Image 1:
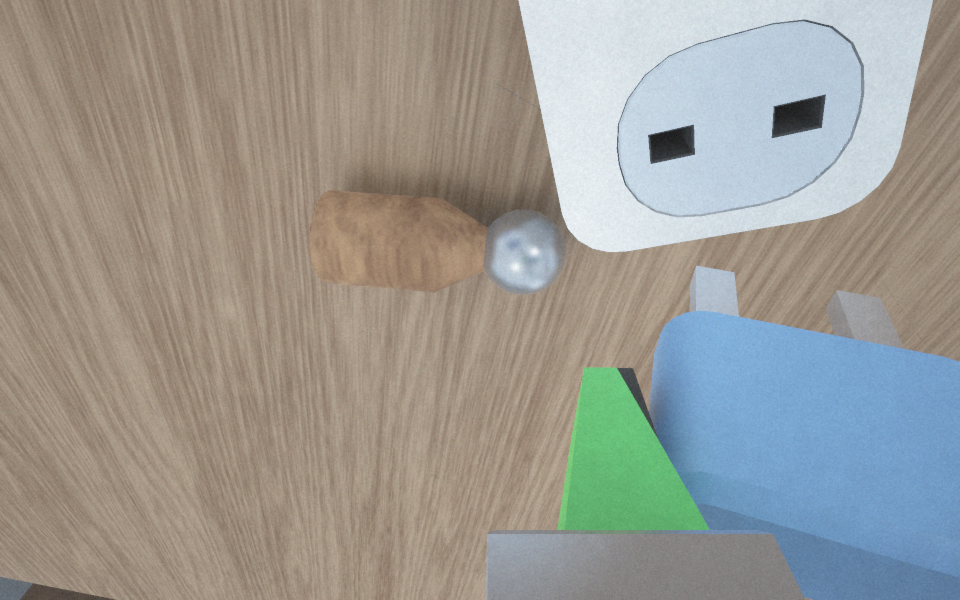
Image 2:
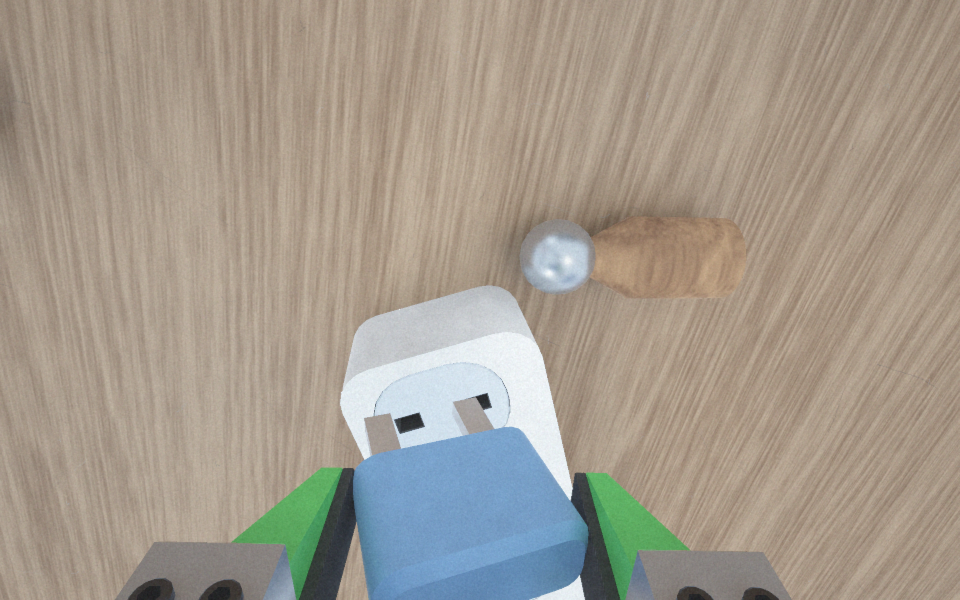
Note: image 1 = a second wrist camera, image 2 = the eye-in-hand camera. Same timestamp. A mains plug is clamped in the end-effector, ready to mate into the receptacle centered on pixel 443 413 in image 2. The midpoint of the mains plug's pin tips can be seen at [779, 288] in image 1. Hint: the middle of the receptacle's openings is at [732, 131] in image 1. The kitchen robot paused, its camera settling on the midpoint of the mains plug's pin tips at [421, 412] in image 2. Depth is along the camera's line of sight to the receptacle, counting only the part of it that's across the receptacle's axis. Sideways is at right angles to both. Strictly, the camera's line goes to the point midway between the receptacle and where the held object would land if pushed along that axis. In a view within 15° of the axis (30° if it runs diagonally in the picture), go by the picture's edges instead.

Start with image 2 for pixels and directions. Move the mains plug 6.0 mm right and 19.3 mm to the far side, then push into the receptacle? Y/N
No. Tilt the mains plug's back end 12.4 deg left, pivoting on its tip. Turn it 16.0 deg counterclockwise, as seen from its back end. Then make that move, and guide it straight in.
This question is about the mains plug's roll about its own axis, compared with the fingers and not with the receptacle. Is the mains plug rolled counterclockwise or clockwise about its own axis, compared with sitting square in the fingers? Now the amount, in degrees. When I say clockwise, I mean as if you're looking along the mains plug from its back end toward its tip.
Counterclockwise, 0.4 deg
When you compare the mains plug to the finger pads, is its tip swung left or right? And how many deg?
Left, 19.2 deg
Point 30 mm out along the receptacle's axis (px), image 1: [794, 201]
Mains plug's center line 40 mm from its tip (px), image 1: [823, 492]
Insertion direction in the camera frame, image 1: [0.12, -0.61, 0.79]
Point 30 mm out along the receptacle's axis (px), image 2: [450, 486]
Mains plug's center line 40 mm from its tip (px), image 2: [473, 541]
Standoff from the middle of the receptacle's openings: 23.9 mm
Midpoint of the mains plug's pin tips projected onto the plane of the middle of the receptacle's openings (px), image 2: [420, 362]
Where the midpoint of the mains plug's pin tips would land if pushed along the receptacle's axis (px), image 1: [737, 222]
